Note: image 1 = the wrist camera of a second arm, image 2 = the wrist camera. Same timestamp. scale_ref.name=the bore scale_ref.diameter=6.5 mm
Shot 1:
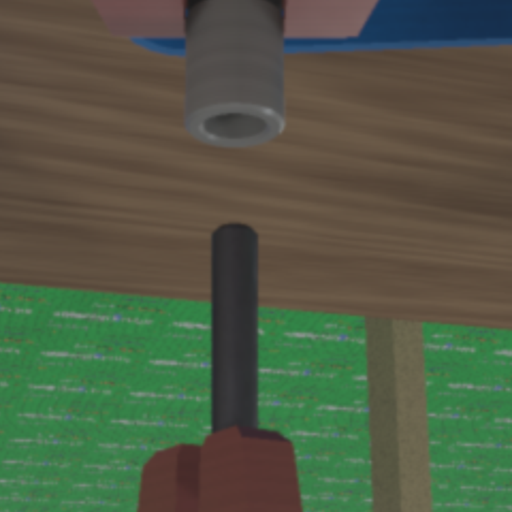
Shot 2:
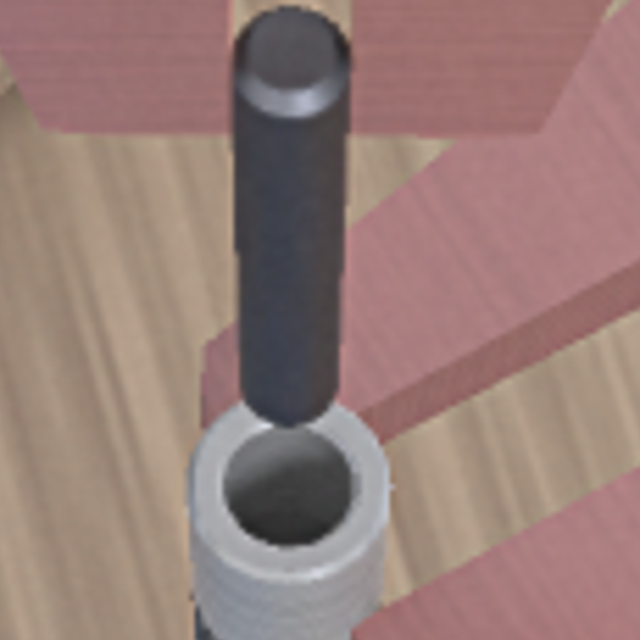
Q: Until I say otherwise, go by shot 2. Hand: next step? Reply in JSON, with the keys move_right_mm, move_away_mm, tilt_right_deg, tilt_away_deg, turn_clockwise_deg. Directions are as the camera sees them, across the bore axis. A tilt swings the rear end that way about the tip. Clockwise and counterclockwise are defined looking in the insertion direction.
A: {"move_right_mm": 0.0, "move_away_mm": 0.0, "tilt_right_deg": 0, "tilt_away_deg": 0, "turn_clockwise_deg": 0}
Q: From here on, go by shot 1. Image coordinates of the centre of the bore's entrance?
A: (234, 128)
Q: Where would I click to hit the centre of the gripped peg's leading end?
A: (234, 228)
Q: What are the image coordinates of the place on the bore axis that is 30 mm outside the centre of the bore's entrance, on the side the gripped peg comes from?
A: (234, 416)
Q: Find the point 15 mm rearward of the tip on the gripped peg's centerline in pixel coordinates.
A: (234, 373)
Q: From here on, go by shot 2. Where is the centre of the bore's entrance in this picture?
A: (288, 483)
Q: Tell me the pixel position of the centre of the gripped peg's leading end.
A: (289, 387)
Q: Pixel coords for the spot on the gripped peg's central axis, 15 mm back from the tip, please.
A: (290, 228)
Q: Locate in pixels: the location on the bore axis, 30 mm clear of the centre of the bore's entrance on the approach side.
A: (290, 177)
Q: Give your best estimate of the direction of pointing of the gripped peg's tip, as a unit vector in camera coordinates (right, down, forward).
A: [-0.01, 0.23, 0.97]
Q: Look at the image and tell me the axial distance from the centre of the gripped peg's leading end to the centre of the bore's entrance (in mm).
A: 11
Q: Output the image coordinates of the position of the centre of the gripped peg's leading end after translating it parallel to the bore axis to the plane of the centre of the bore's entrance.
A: (288, 483)
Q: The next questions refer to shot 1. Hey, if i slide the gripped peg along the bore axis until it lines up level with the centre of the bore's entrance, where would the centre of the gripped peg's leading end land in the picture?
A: (234, 128)
